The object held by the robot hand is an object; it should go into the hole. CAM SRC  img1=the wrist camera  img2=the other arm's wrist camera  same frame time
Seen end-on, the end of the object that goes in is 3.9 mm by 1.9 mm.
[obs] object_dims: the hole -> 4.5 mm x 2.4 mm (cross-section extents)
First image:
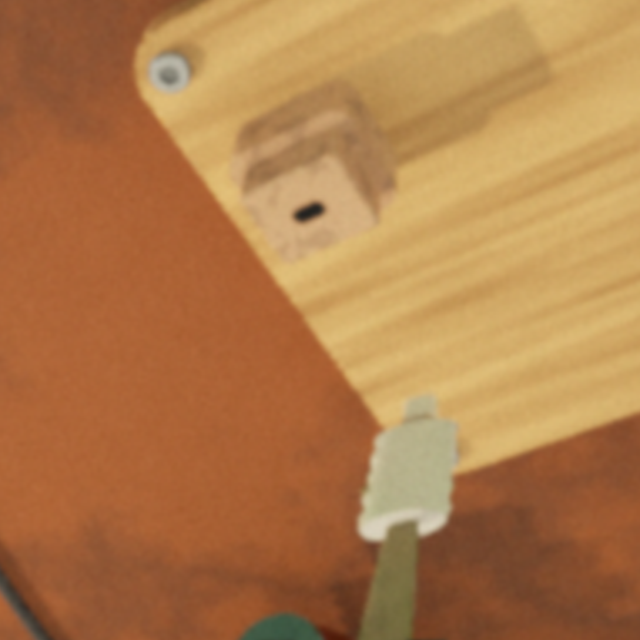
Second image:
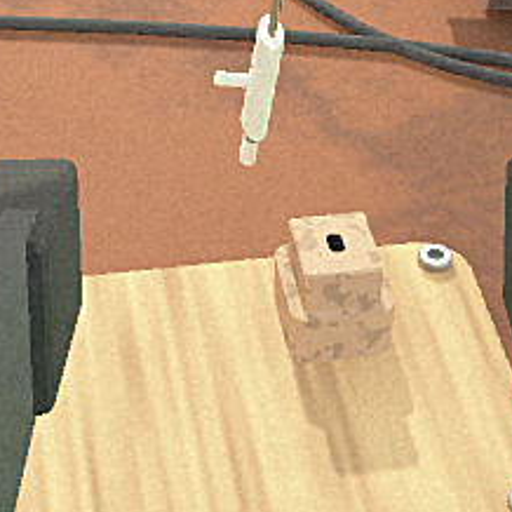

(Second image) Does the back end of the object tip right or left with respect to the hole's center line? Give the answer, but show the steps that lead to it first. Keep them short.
Tip at (247,158)
20 mm back along its center line: (271,32)
If it were straight, that would be at (249,35)
The difference has a component of 21.7 px right
At about 7.67 px/mm, that's 21.7 / 7.67 = 2.8 mm
Its back end leans asin(2.8 / 20) = 8° that way, so its tip points left
=> Right
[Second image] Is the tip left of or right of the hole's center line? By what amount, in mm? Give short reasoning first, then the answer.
Tip at (247,158), hole at (335,242)
Gap along the axis ≈ 23.0 mm
Pushed straight in, it lands at (245,286)
Its miss has a component of 88.7 px left
Scale that way ≈ 6.89 px/mm
Offset = 88.7 / 6.89 = 12.9 mm
=> 12.9 mm left
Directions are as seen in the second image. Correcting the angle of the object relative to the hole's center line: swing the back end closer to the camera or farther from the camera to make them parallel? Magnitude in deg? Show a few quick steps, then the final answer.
If it were straight, the object would be seen about 53° from end-on
It's seen about 57° from end-on
Its back end leans 57 - 53 = 4° farther from the camera, so its tip points closer to the camera
=> 4 degrees closer
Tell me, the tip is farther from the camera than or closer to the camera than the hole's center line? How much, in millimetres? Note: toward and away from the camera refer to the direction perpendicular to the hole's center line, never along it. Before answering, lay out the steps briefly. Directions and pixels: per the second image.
The second image: tip at (247,158), hole at (335,242)
The first image: tip at (421,402), hole at (309,212)
Let g be the gap along the axis, d the offset away from the second image's camera, and s the offset to the right in the second image
s ≈ -12.9 mm
In the second image it looks 10.8 mm out along the axis: 0.77 g + 0.64 d + 0.02 s = 10.8
In the first image it looks 14.6 mm across the axis (right is positive): -0.92 d - 0.4 s = 14.6
Solving: g = 22.9 mm, d = -10.3 mm
=> 10.3 mm closer
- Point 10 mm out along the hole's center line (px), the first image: (303,261)
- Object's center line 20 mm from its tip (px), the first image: (402,524)
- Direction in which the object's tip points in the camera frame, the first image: [0.19, -0.48, 0.86]
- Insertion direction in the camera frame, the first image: [0.08, -0.58, 0.81]
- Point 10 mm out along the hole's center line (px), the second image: (338,189)
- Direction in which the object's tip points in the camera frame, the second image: [-0.17, 0.85, 0.50]
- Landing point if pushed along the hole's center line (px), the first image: (420,276)
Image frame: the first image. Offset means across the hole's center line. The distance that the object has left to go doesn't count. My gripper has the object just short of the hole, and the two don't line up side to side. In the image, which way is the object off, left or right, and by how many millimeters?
Right, 13.9 mm
